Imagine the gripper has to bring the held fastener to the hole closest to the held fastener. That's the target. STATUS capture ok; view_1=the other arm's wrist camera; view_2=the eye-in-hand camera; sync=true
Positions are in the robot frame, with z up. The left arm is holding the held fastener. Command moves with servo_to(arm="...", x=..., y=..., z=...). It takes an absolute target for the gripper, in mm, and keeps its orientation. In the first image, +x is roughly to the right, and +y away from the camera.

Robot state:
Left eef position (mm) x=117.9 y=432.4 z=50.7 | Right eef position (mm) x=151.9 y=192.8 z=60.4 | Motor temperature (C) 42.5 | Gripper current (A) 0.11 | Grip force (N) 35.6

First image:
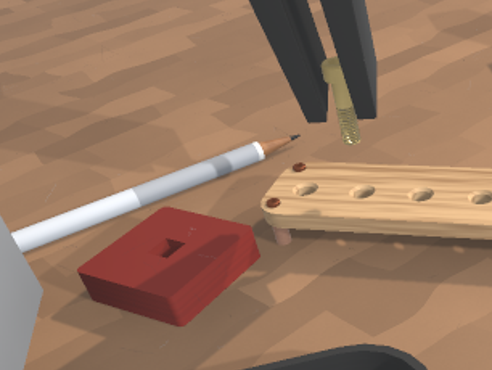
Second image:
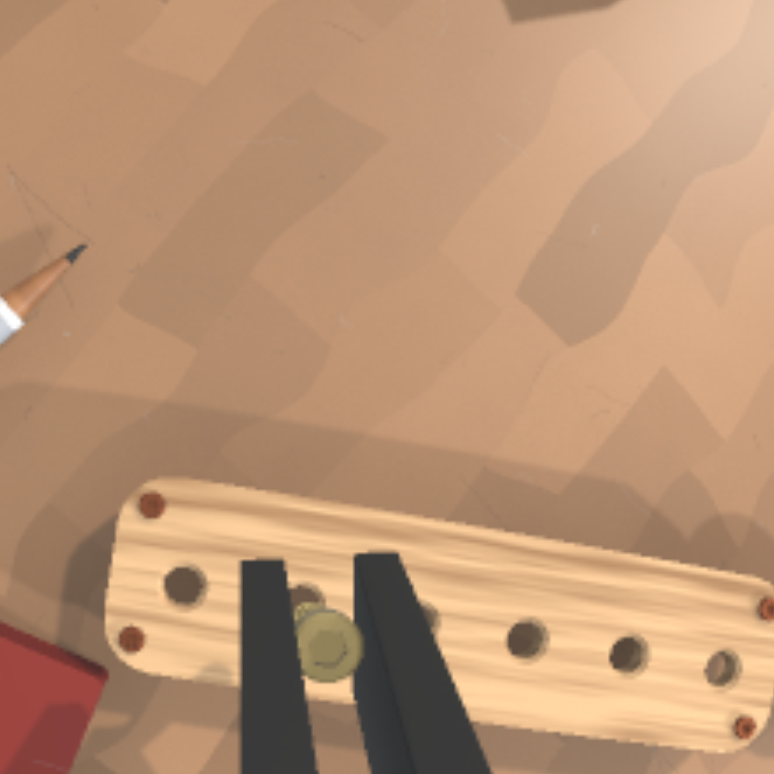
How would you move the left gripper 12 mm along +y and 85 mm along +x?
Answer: servo_to(arm="left", x=202.9, y=444.4, z=50.7)
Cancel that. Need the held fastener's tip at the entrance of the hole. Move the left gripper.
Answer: servo_to(arm="left", x=117.9, y=432.4, z=31.6)
